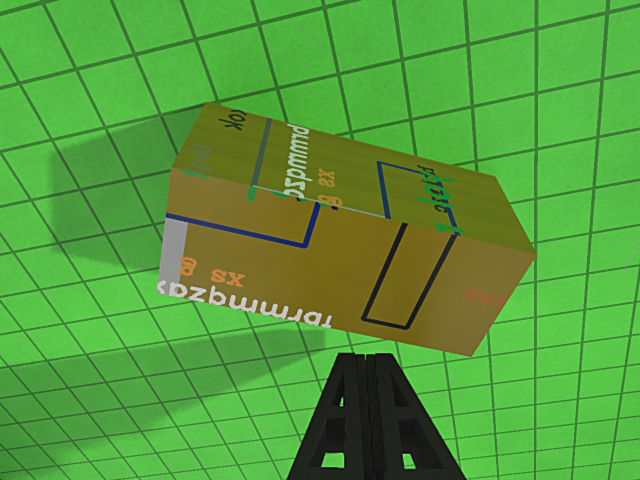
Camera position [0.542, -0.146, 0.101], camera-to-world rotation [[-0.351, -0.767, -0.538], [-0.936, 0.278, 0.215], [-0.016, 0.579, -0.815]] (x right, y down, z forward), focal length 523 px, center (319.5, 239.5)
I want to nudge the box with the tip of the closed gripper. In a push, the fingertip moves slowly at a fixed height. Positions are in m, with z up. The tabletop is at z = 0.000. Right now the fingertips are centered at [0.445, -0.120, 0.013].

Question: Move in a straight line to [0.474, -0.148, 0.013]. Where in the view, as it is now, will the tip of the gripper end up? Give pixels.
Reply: [452, 245]

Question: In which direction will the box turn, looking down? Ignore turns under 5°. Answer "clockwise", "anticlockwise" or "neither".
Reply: anticlockwise

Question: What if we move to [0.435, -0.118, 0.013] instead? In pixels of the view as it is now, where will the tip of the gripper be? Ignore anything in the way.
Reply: [368, 390]
